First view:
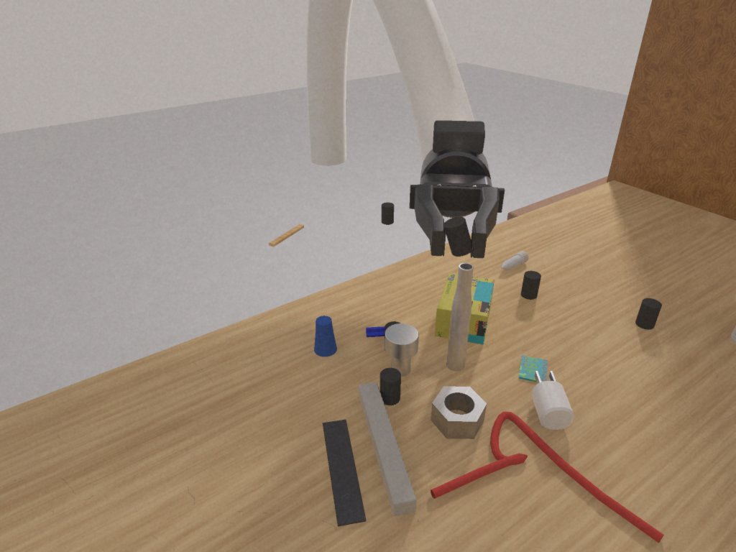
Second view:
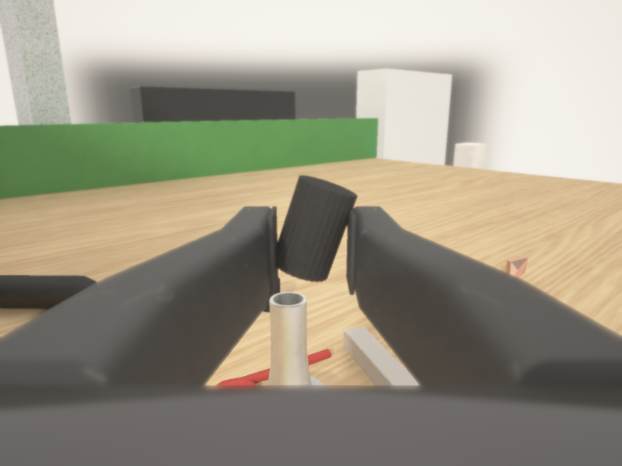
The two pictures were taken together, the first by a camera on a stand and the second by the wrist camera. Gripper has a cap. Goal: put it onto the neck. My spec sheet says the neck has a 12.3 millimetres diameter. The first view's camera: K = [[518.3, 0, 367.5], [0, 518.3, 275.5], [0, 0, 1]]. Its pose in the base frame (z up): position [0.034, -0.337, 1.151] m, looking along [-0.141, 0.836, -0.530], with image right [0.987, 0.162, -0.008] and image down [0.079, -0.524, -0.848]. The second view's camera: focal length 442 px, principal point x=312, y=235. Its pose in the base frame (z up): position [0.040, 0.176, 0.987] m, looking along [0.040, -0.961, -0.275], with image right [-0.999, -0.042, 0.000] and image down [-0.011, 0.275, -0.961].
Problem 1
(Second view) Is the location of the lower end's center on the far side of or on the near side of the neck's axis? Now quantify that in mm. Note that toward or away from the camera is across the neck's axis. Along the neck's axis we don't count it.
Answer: Near side, 4.7 mm
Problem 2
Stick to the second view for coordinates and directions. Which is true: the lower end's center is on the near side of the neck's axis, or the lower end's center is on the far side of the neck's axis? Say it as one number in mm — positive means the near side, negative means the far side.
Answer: 4.7
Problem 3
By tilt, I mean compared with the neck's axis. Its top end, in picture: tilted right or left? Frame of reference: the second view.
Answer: right
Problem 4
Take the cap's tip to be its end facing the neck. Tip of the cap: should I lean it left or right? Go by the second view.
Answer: Right.
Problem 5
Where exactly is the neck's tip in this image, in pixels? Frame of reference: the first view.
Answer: x=466, y=266
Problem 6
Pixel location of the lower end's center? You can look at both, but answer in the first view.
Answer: x=462, y=250
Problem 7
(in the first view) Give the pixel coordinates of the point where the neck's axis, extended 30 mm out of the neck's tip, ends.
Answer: x=469, y=234
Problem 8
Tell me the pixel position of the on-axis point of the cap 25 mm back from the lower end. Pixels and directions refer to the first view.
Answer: x=455, y=224
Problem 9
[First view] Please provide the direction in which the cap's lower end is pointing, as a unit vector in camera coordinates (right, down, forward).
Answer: [0.32, 0.82, 0.47]
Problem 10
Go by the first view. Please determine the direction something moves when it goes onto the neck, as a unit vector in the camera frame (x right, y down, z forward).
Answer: [0.01, 0.85, 0.53]
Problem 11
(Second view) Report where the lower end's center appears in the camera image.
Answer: x=299, y=268
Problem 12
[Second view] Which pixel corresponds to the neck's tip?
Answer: x=288, y=298
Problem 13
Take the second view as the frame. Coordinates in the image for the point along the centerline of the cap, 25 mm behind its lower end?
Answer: x=326, y=192
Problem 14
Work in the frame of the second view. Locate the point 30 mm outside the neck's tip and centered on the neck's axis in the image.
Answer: x=286, y=209
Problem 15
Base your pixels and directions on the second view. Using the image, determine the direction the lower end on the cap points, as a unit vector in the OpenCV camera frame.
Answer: [-0.32, 0.91, 0.26]
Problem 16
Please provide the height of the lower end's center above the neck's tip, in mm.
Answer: 12.4 mm
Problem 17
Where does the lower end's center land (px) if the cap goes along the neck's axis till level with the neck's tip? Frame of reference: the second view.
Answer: x=300, y=304
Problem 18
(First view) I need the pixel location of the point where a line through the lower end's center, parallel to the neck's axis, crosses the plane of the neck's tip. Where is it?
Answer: x=461, y=263
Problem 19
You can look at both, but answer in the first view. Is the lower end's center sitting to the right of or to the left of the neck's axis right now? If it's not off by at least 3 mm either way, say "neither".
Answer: Left
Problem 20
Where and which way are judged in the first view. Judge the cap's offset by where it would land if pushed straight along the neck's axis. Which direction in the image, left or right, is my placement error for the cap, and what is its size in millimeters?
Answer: Left, 4.4 mm
